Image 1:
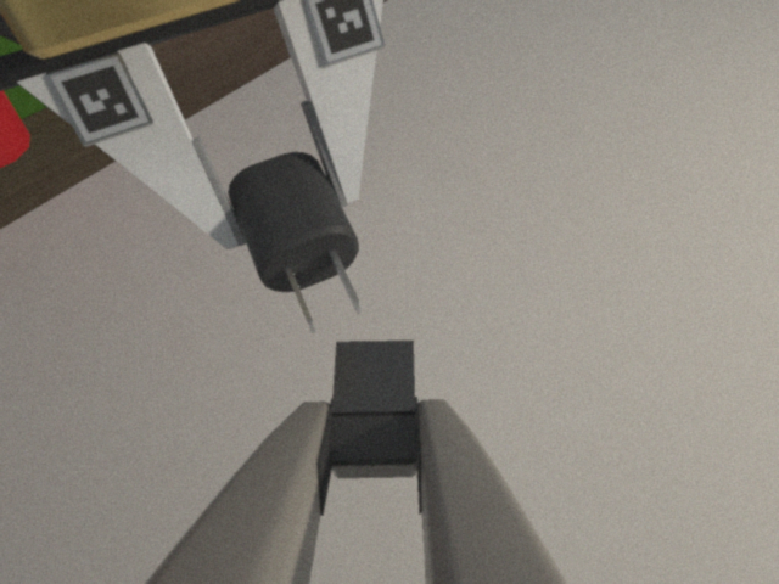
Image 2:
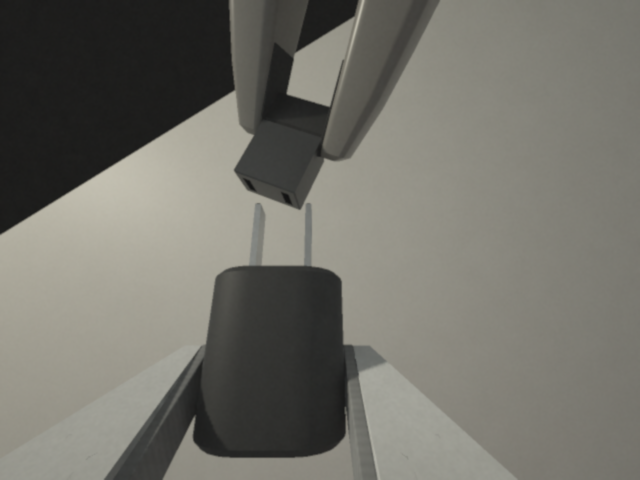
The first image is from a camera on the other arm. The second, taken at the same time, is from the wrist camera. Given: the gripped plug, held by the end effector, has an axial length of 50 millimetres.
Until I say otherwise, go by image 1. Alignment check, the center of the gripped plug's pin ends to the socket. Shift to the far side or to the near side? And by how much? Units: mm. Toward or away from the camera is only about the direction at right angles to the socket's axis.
far side, 7 mm
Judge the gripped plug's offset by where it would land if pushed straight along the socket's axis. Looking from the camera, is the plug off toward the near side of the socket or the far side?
Near side
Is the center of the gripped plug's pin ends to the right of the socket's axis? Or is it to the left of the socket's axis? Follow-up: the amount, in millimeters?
left, 11 mm
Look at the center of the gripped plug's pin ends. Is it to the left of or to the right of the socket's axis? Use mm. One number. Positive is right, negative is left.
-11
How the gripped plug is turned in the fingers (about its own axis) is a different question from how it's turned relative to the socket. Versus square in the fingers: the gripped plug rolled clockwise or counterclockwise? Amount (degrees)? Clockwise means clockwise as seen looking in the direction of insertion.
0°
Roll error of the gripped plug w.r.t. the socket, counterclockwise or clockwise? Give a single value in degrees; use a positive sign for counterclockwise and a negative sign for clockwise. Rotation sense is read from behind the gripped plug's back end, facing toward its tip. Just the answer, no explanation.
-3
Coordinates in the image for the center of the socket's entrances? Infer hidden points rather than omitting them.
[376, 351]
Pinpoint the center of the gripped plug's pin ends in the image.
[335, 318]
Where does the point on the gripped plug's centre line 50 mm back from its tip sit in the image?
[276, 184]
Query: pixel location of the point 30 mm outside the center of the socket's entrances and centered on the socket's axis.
[377, 261]
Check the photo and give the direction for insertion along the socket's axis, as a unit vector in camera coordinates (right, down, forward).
[0.02, 0.83, -0.56]
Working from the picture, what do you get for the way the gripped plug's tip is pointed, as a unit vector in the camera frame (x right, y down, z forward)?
[0.42, 0.79, -0.46]
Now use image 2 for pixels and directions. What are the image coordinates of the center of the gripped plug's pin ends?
[284, 208]
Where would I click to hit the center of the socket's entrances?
[268, 191]
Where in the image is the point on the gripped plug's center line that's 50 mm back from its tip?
[272, 435]
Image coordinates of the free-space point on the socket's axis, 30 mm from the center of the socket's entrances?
[219, 283]
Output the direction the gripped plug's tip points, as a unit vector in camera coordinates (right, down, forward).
[0.00, -0.93, 0.36]
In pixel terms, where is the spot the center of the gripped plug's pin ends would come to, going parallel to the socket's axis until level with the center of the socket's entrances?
[293, 190]
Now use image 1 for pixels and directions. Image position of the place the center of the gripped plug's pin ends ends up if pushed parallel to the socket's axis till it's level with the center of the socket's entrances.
[334, 337]
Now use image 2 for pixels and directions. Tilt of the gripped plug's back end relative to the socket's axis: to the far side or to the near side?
near side
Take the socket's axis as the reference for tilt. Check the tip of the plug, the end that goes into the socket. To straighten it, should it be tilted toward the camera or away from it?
Toward the camera
